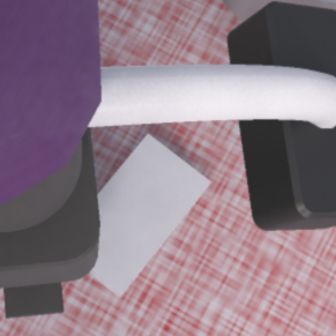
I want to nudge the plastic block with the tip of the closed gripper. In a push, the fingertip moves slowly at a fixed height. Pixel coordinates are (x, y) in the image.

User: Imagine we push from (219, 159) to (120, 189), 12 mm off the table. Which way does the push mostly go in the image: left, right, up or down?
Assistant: left

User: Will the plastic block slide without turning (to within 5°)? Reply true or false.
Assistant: false
